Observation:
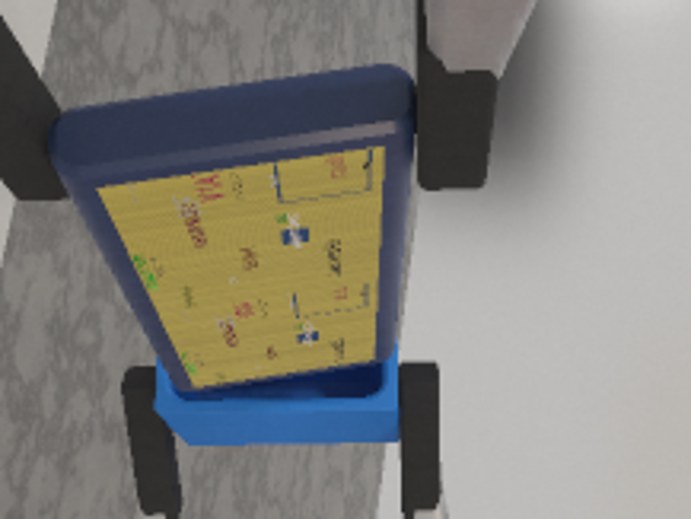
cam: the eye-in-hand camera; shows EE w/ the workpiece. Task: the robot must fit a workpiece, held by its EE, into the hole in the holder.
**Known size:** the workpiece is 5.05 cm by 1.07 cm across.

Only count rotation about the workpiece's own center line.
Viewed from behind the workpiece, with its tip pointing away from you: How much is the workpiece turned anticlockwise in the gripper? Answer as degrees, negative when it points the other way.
9
